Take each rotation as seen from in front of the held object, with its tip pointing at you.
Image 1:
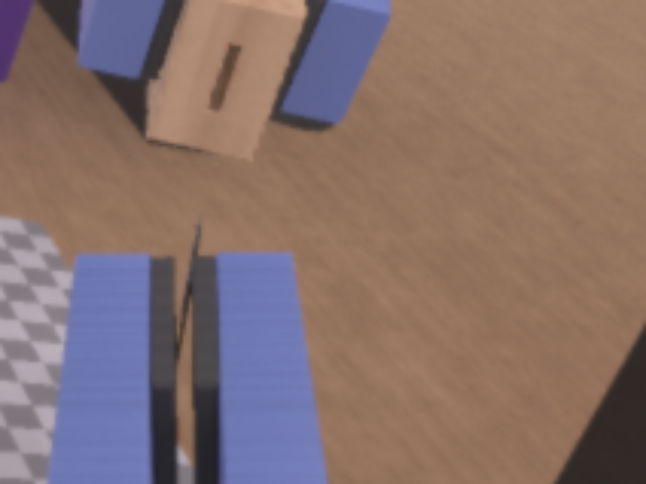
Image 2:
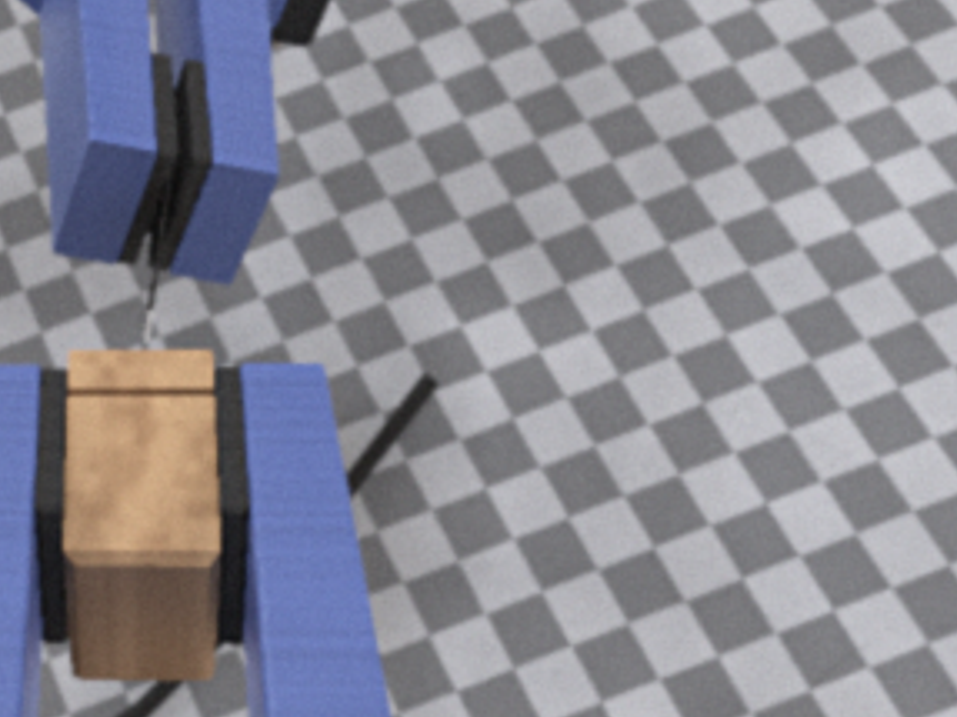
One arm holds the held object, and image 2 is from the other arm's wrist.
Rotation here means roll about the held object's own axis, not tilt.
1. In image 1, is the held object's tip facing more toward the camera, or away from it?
away
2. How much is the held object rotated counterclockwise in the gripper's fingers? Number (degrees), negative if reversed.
10.9
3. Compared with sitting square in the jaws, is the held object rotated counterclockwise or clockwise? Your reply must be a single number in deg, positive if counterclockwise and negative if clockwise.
10.9
